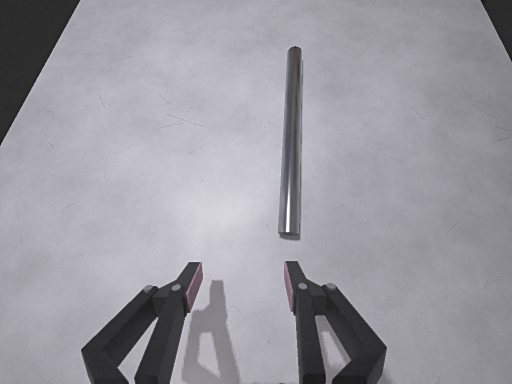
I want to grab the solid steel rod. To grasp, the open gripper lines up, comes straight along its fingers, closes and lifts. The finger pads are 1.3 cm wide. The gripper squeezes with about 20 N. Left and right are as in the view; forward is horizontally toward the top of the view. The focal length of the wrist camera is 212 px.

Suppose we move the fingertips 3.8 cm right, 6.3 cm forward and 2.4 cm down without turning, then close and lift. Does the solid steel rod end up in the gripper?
No

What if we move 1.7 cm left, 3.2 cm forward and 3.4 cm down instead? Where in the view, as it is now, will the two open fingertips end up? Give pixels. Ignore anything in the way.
(195, 231) and (258, 231)
